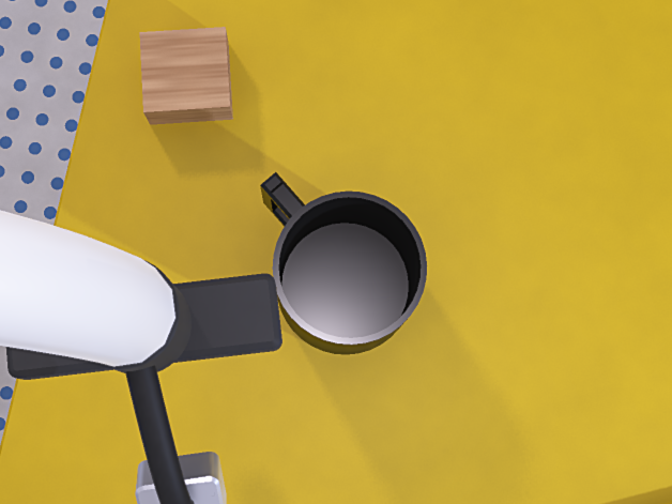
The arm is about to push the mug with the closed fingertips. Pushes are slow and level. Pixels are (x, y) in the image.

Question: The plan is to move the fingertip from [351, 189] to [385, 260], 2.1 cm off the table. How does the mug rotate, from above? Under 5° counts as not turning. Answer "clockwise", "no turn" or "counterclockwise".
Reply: clockwise
